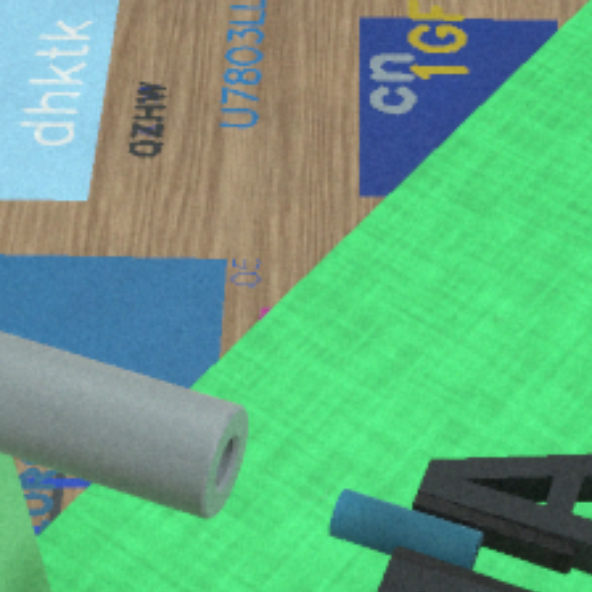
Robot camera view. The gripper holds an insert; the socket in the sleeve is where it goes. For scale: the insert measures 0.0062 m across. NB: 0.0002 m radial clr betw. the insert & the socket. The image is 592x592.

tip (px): (337, 512)
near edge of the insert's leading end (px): (333, 510)
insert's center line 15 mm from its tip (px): (454, 550)
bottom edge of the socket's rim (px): (219, 487)
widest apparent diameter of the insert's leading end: 50 px
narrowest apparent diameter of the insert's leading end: 9 px
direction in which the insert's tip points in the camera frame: [-0.93, -0.30, 0.21]
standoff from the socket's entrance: 16 mm
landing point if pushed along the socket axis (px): (219, 474)

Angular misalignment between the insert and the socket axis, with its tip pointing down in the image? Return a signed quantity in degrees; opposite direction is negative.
-0.4

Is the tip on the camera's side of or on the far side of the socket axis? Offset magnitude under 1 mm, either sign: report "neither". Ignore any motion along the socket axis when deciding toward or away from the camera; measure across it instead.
camera's side

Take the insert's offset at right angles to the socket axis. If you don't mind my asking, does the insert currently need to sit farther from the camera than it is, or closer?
farther
